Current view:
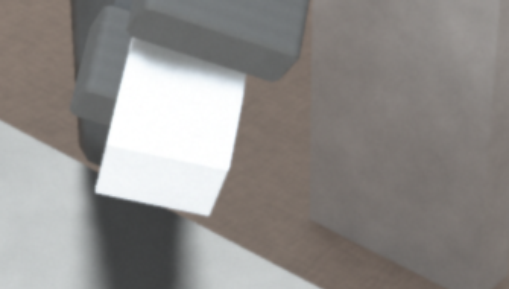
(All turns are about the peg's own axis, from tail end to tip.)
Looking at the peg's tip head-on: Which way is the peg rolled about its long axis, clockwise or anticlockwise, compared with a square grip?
Anticlockwise
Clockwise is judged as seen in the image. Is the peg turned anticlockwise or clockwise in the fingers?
Anticlockwise
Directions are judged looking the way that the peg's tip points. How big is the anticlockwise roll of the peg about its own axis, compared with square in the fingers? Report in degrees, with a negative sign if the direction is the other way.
-10
